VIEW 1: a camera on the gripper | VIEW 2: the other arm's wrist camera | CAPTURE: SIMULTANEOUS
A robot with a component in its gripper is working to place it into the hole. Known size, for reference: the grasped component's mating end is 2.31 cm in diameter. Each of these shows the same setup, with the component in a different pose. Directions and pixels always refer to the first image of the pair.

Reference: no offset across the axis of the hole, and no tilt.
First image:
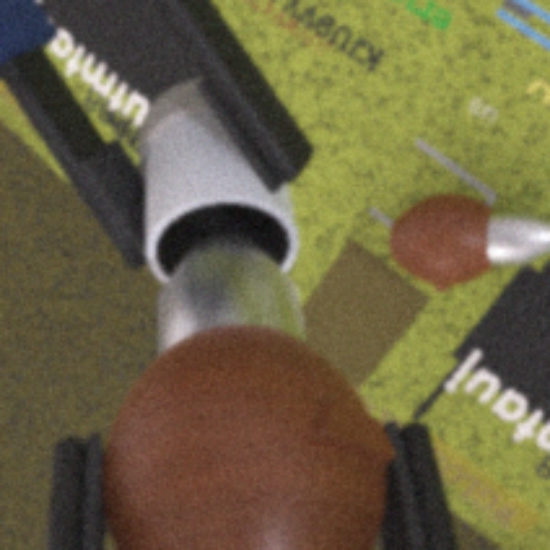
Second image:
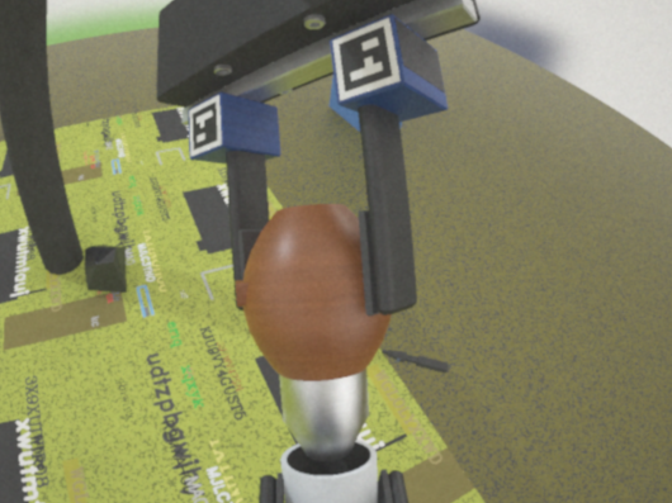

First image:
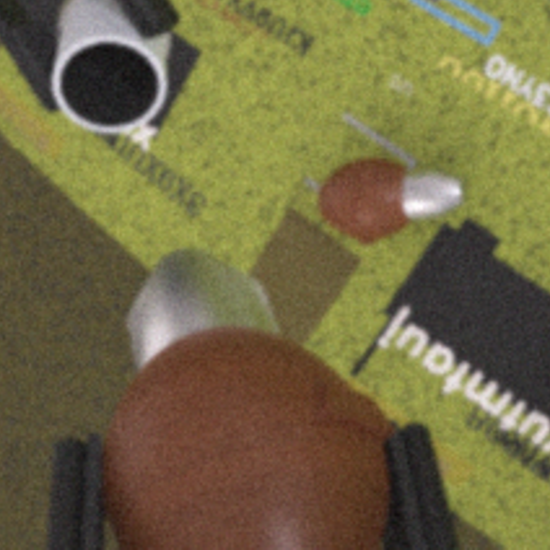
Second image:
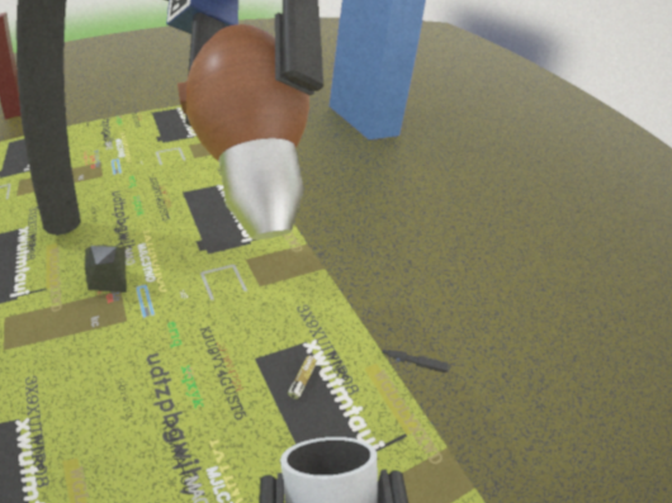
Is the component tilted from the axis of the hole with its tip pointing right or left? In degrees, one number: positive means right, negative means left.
-9
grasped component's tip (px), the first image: [186, 272]
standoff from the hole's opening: 62.9 mm

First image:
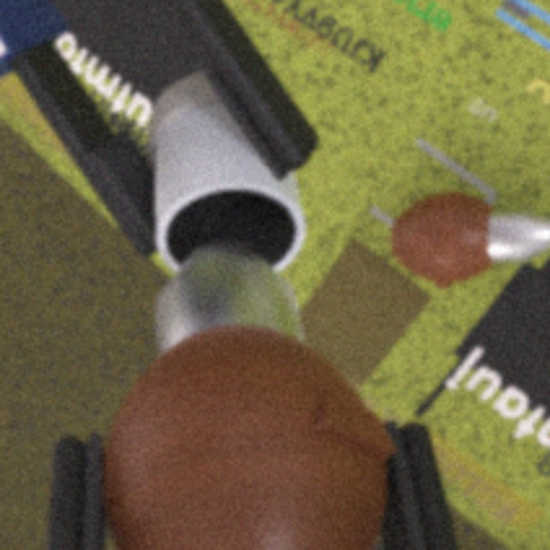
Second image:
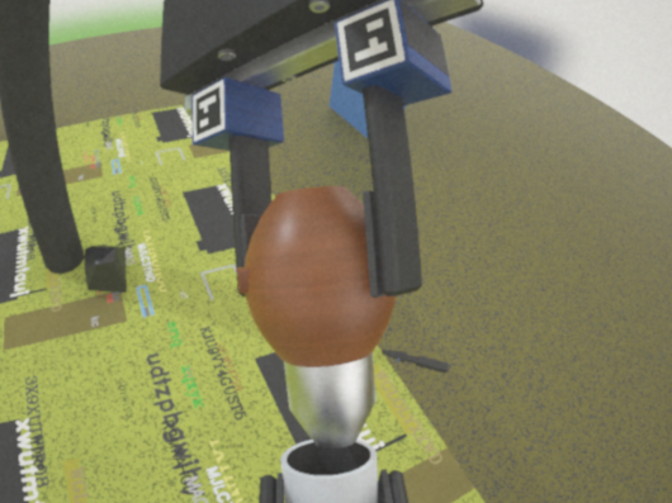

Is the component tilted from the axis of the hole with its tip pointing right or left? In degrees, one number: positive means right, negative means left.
-1
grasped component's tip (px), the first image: [221, 263]
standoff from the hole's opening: 5.5 mm

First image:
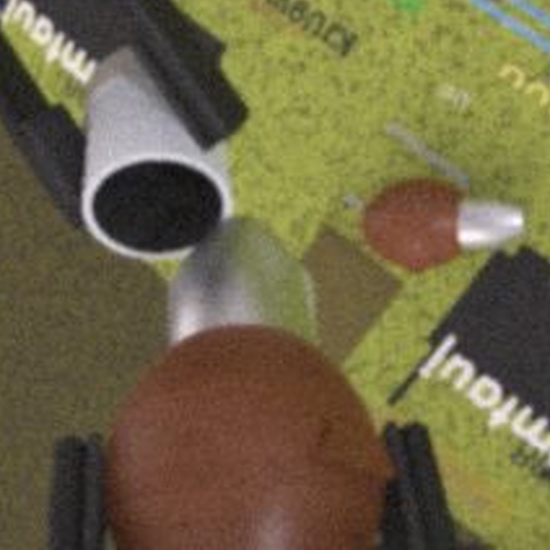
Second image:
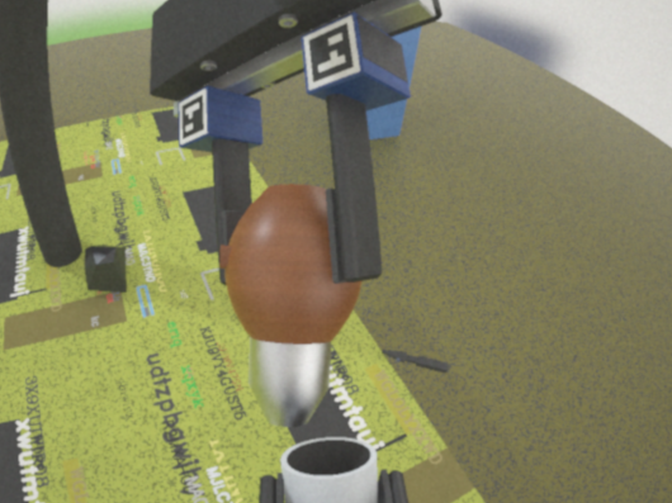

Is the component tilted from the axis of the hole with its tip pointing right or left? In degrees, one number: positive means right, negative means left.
4
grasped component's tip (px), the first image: [239, 238]
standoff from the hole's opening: 8.8 mm

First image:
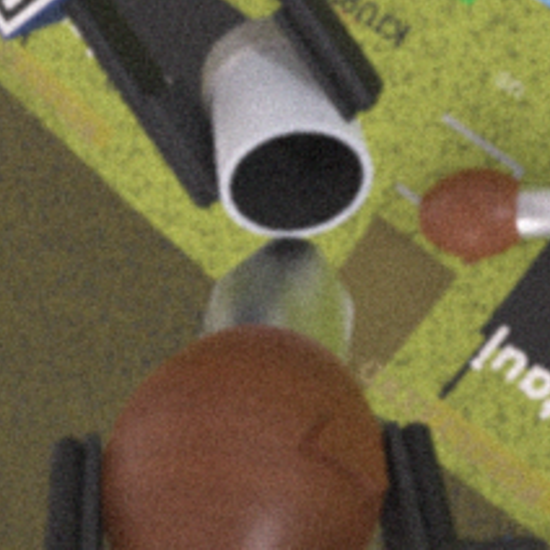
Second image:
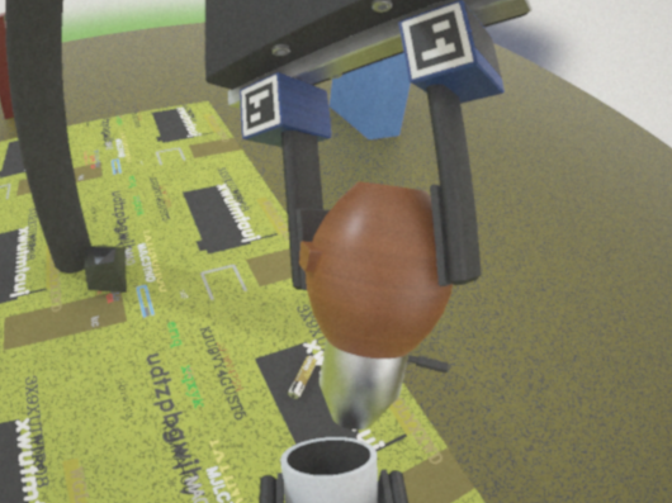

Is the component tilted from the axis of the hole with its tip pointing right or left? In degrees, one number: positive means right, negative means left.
15
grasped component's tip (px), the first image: [292, 260]
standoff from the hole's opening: 7.6 mm
